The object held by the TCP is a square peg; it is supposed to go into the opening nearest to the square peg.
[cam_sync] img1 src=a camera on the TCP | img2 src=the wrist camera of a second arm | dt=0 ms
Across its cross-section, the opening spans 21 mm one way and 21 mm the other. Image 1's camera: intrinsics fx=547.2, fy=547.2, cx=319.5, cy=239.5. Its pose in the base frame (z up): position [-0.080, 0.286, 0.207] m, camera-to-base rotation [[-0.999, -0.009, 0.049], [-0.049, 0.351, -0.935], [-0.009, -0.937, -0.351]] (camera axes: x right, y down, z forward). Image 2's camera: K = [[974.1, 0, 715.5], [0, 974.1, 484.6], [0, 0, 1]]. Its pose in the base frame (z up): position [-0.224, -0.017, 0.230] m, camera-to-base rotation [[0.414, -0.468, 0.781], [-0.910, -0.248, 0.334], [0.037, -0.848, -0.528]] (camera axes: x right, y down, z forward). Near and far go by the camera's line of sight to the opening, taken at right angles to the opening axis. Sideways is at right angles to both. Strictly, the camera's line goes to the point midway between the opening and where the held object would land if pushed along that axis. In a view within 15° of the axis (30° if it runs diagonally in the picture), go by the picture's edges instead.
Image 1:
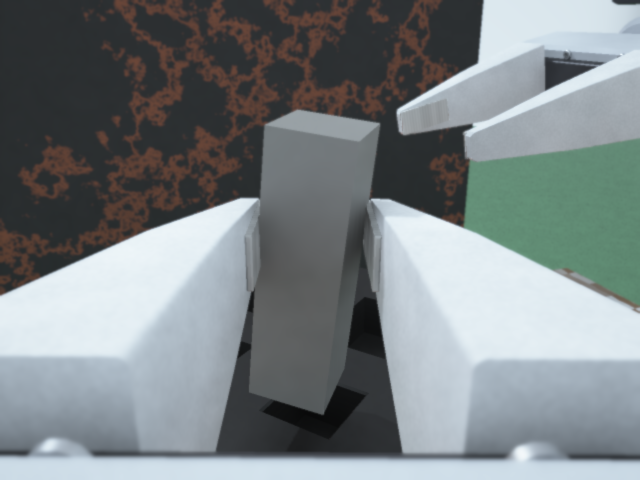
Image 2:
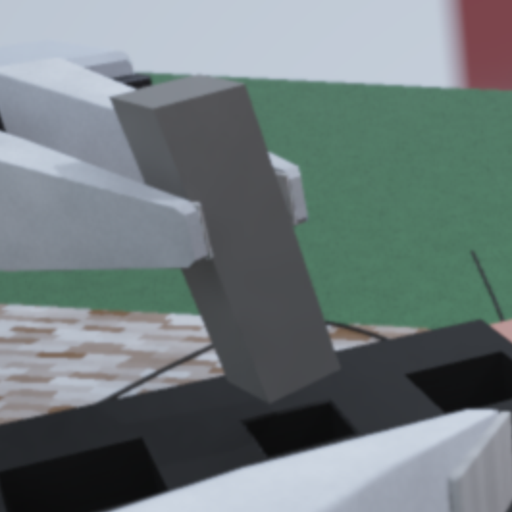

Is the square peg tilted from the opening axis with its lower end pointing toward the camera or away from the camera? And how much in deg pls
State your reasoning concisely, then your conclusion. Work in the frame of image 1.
Lower end at (298, 379)
50 mm back along its center line: (317, 199)
If it were straight, that would be at (293, 194)
The difference has a component of 4.3 px toward the camera
At about 1.23 px/mm, that's 4.3 / 1.23 = 3.5 mm
Its top leans asin(3.5 / 50) = 4° that way, so its lower end points away from the camera
So: Away, 4 degrees
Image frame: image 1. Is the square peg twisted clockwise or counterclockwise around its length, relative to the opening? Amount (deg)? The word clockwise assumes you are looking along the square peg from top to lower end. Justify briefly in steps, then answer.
Across its lower end, its midline runs from (264, 369) to (334, 390)
Matched to the opening, that would run from (268, 365) to (330, 395)
So it's rolled about 14° counterclockwise
So: Counterclockwise, 14 degrees
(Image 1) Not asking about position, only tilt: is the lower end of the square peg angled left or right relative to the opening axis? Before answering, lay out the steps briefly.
Lower end at (298, 379)
50 mm back along its center line: (317, 199)
If it were straight, that would be at (293, 194)
The difference has a component of 23.6 px right
At about 4.44 px/mm, that's 23.6 / 4.44 = 5.3 mm
Its top leans asin(5.3 / 50) = 6° that way, so its lower end points left
So: Left
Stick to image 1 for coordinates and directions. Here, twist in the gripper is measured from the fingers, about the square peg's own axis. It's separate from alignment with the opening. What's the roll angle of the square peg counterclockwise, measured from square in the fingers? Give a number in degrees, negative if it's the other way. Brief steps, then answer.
Across its lower end, its midline runs from (264, 369) to (334, 390)
Square in the fingers, that would run from (261, 376) to (335, 382)
So it's rolled about 18° clockwise
So: -18
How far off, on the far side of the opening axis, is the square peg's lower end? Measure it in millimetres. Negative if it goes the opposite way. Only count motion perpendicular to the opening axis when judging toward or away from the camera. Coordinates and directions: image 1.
-5.5
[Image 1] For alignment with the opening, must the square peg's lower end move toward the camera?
No
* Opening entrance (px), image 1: (315, 401)
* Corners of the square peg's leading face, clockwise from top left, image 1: (277, 349), (344, 368), (323, 414), (248, 392)
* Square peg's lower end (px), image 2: (284, 374)
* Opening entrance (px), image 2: (299, 426)
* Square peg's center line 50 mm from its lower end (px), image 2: (208, 172)
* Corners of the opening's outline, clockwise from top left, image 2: (243, 420), (328, 399), (356, 432), (267, 456)
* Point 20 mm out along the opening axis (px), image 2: (283, 351)
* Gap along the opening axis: 11.1 mm
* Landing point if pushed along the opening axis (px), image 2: (293, 414)
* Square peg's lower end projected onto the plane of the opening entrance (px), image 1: (299, 415)
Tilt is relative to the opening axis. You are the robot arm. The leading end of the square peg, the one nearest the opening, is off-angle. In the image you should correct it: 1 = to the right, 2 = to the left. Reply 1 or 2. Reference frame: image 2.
2
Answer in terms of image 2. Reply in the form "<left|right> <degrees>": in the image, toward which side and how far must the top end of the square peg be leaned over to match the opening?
right 7
